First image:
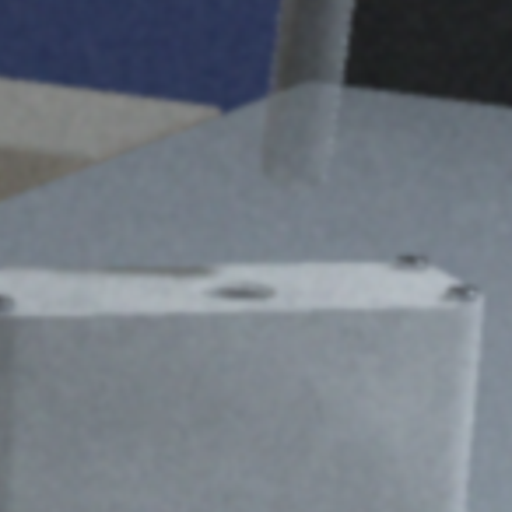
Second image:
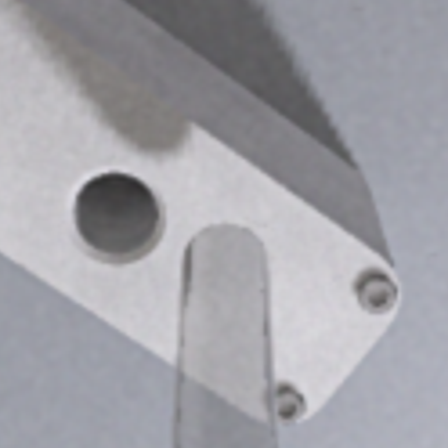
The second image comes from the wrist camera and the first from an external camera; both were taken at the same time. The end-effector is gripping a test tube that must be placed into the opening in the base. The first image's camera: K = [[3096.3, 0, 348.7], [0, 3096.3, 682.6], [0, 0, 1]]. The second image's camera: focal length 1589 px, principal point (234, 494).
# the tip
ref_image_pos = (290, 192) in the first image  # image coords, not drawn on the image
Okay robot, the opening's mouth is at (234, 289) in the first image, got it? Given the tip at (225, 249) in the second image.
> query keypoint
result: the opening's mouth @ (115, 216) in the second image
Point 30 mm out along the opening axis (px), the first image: (243, 137)
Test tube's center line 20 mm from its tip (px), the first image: (303, 94)
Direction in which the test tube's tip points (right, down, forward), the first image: [-0.14, 0.91, 0.40]
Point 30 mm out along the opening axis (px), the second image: (105, 279)
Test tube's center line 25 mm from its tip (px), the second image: (225, 321)
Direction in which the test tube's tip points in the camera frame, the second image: [0.00, -0.55, 0.84]
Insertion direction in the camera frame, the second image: [-0.02, -0.47, 0.88]
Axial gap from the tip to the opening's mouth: 17 mm
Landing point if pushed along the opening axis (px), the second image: (224, 215)
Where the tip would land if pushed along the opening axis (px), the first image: (284, 275)
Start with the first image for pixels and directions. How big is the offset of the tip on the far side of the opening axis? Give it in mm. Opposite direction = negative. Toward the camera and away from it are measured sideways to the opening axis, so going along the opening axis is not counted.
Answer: +15
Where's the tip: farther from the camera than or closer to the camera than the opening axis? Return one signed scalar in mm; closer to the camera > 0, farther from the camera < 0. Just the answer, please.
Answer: -15
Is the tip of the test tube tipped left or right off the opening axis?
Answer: Left
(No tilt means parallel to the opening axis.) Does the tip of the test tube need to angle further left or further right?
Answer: Further right
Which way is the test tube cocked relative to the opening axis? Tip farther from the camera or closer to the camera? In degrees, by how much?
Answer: 3° farther
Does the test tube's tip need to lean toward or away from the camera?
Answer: It needs to lean toward the camera.
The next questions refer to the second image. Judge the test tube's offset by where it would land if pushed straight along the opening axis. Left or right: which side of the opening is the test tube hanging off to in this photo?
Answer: right
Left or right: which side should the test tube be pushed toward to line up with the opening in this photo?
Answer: left
